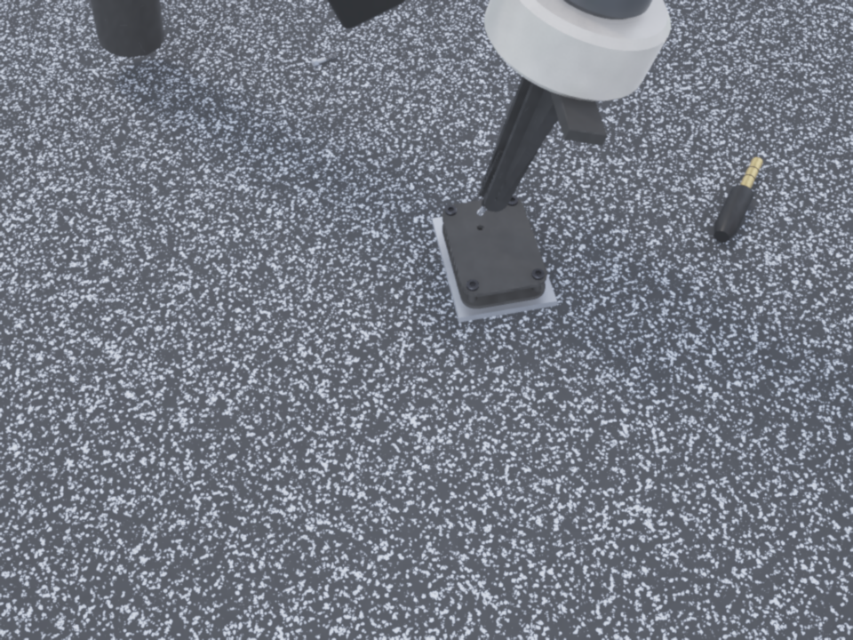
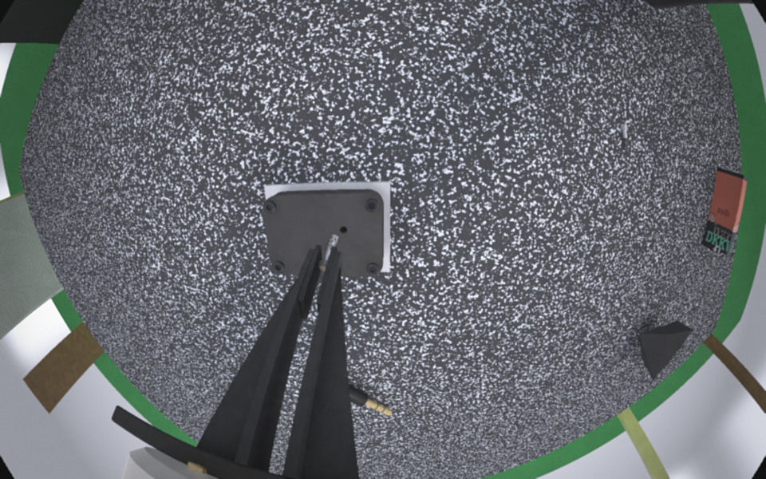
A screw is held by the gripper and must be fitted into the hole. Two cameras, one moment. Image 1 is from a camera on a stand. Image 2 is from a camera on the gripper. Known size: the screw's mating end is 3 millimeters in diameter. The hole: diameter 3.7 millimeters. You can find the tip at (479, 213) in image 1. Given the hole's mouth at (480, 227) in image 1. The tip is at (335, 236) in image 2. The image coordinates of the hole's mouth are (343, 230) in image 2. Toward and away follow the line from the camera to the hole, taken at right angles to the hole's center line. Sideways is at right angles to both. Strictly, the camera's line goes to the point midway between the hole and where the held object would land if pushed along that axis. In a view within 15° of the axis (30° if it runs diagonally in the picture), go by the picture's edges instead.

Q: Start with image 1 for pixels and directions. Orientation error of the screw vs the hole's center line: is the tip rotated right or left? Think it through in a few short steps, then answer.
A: Tip at (479, 213)
10 mm back along its center line: (489, 202)
If it were straight, that would be at (480, 200)
The difference has a component of 9.8 px right
At about 1.95 px/mm, that's 9.8 / 1.95 = 5.0 mm
Its tail end leans asin(5.0 / 10) = 30° that way, so its tip points left
Answer: Left
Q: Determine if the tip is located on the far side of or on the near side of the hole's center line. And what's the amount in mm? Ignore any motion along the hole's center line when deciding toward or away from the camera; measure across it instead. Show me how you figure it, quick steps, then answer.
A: Image 1: tip at (479, 213), hole at (480, 227)
Image 2: tip at (335, 236), hole at (343, 230)
Let g be the gap along the axis, d the offset away from image 1's camera, and s the offset to the right in image 1
s ≈ -0.7 mm
In image 1 it looks 7.2 mm out along the axis: 0.67 g + 0.74 d = 7.2
In image 2 it looks -2.1 mm across the axis (right is positive): 0.97 d + 0.23 s = -2.1
Solving: g = 13.0 mm, d = -2.0 mm
Answer: 2.0 mm to the near side
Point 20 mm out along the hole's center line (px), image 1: (481, 201)
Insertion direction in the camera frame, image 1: [0.02, 0.59, 0.80]
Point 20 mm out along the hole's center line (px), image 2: (335, 244)
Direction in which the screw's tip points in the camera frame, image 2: [0.16, -0.76, 0.63]
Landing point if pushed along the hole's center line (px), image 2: (339, 227)
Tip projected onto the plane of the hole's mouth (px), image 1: (478, 230)
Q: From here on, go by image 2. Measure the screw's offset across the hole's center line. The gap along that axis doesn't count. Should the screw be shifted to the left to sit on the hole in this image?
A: No
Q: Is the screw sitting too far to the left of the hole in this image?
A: Yes
